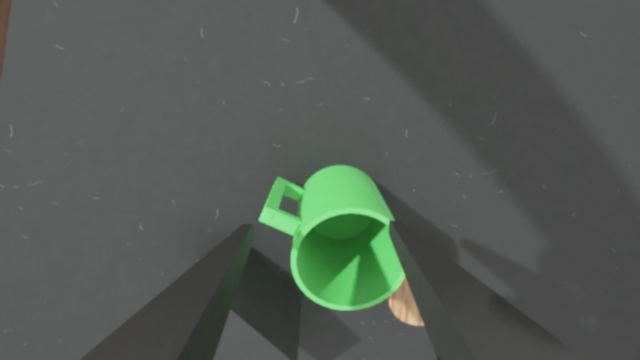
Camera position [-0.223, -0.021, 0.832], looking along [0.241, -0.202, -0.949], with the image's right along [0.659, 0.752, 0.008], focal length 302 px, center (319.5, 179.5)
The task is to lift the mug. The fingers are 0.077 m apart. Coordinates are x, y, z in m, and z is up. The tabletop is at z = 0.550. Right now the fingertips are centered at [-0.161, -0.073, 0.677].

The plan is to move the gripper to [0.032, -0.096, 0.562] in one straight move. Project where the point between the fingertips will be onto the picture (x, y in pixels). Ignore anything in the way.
[419, 309]

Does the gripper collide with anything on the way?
Yes.

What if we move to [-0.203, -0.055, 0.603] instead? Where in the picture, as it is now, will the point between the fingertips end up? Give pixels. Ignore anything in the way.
[301, 131]

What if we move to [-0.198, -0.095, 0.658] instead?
[254, 195]
